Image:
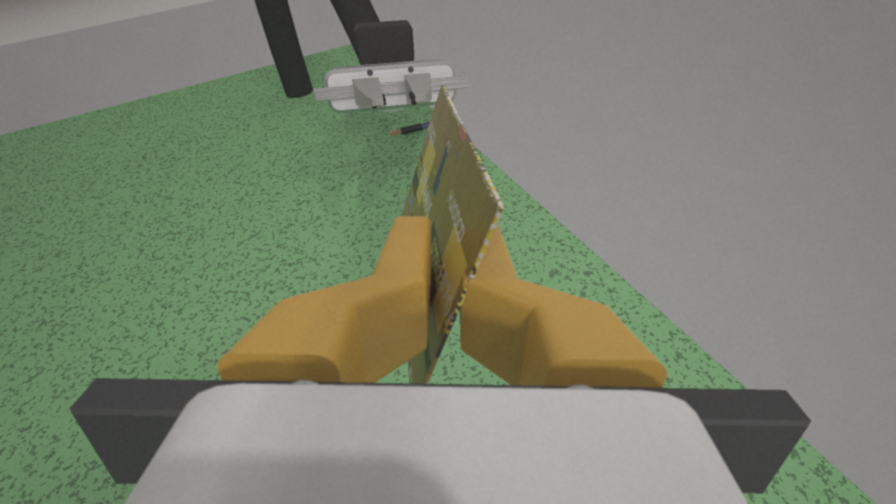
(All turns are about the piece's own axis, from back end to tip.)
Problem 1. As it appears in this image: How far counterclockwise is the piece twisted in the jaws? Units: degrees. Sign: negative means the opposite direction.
-17
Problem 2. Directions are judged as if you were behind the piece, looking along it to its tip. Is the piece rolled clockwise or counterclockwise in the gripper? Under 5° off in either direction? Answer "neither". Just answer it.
Clockwise
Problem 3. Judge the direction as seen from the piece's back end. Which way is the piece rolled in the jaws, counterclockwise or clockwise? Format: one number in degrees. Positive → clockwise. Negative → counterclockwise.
17
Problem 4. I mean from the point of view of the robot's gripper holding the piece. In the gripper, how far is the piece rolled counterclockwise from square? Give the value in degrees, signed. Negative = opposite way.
-17
